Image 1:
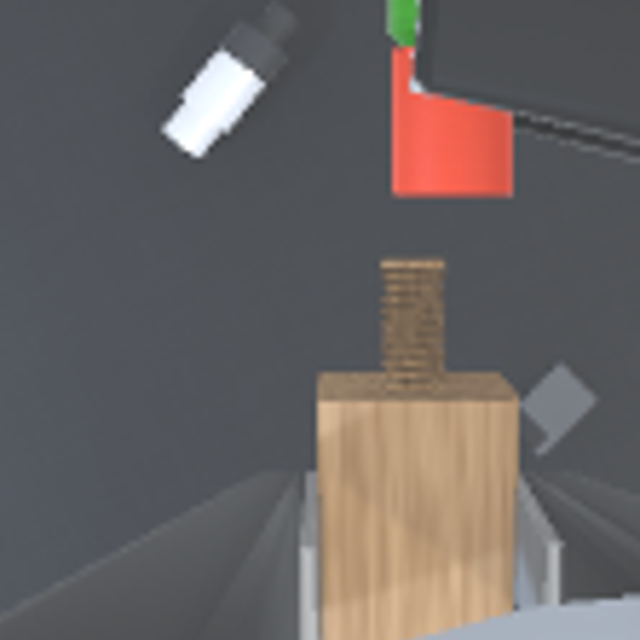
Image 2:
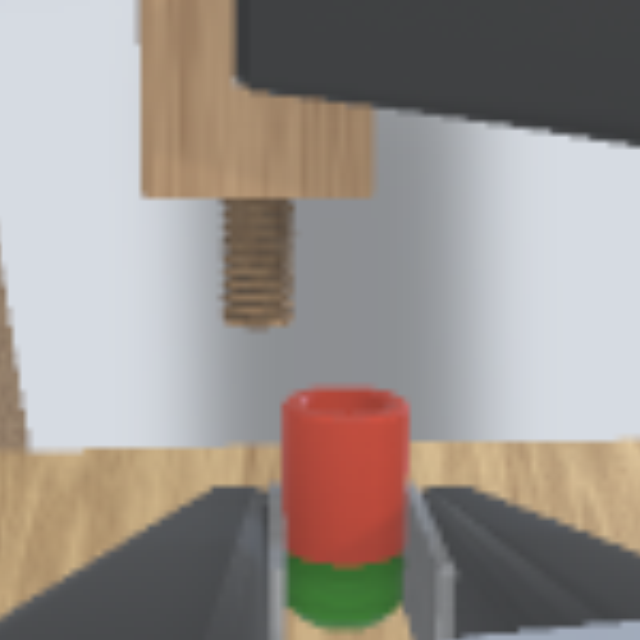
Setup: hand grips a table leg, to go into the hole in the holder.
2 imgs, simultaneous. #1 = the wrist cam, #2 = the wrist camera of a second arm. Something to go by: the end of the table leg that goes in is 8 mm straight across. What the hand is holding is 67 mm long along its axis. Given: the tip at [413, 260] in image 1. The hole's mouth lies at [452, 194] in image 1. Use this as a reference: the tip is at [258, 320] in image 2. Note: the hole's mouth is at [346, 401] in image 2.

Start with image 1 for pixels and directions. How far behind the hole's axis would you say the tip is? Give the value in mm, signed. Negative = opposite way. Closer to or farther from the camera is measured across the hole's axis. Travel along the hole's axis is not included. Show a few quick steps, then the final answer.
Image 1: tip at [413, 260], hole at [452, 194]
Image 2: tip at [258, 320], hole at [346, 401]
Let g be the gap along the axis, d the offset away from image 1's camera, and s the offset to the right in image 1
s ≈ -4.5 mm
In image 1 it looks 7.7 mm out along the axis: 1.0 g - 0.01 d = 7.7
In image 2 it looks -9.4 mm across the axis (right is positive): -0.99 d + 0.13 s = -9.4
Solving: g = 7.8 mm, d = 8.9 mm
Final answer: 8.9
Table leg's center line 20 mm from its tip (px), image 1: [413, 428]
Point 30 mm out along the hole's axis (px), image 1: [452, 462]
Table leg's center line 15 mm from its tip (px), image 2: [257, 180]
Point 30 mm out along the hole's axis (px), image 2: [349, 114]
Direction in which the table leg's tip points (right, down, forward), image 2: [0.00, 0.94, 0.34]
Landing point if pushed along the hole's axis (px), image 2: [258, 392]
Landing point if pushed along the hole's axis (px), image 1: [413, 193]
